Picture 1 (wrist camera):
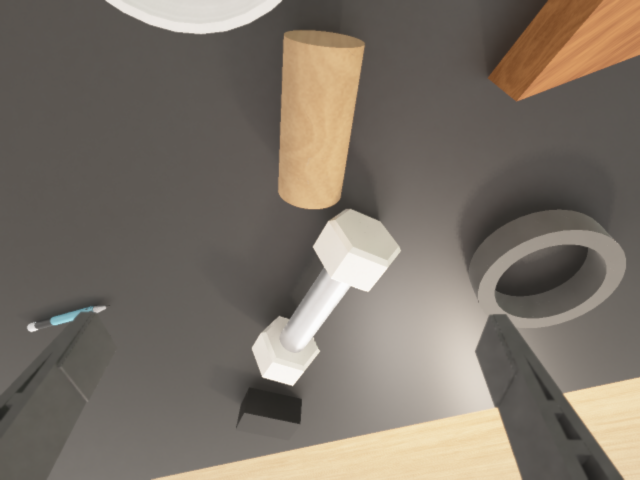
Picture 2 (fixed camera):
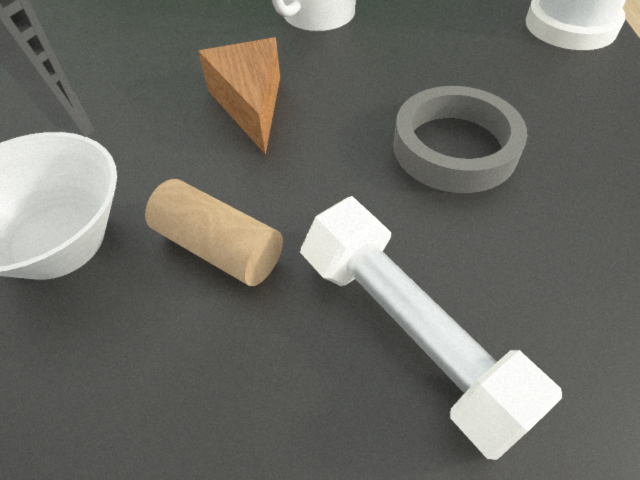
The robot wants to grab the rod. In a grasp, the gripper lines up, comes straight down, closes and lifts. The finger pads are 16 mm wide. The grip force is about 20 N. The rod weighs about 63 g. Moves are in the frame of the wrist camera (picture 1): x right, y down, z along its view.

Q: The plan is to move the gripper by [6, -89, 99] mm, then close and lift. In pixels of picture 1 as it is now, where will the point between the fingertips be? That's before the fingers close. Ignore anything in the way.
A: [316, 126]

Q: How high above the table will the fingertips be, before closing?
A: 23 mm

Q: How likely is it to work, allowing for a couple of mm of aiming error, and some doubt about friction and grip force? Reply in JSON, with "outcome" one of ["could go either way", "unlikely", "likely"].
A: {"outcome": "could go either way"}
